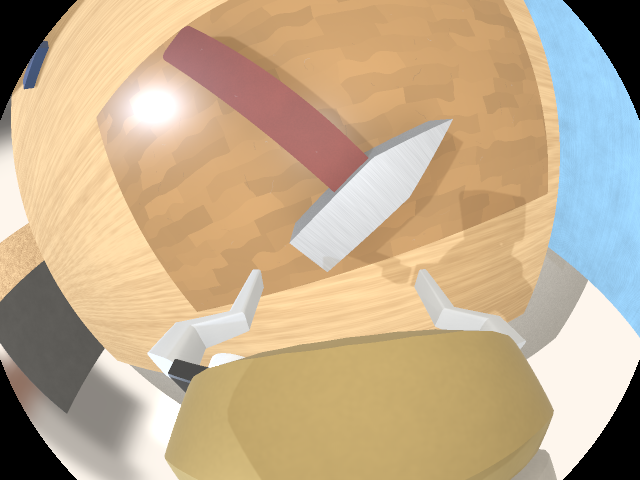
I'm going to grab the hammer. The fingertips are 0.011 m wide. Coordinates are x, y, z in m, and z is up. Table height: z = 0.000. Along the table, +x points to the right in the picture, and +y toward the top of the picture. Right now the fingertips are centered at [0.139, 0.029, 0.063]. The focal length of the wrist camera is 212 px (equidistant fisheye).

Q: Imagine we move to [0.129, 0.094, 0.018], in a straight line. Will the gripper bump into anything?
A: Yes
